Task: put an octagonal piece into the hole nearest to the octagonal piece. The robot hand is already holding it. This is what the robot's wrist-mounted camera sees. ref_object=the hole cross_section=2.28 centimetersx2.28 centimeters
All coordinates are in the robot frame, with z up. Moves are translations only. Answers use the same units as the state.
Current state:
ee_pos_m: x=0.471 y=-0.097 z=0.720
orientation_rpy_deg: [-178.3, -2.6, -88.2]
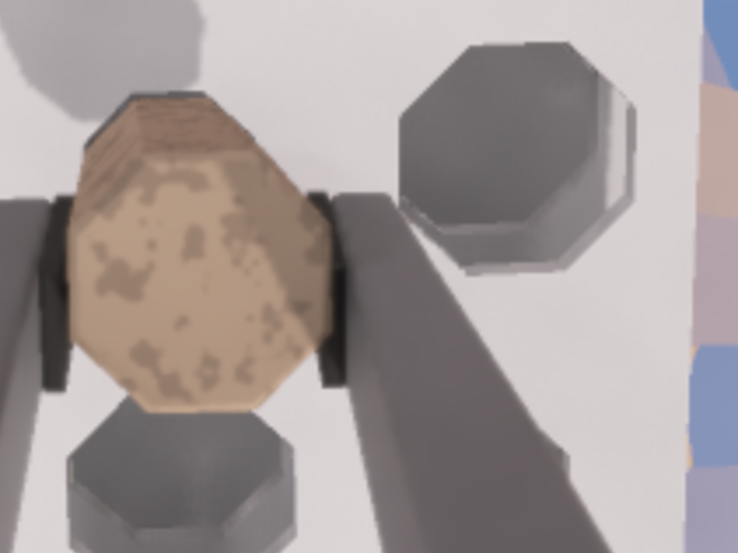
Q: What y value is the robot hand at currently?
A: -0.097
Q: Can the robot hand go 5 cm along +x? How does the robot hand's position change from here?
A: x=0.050 y=0.000 z=0.000
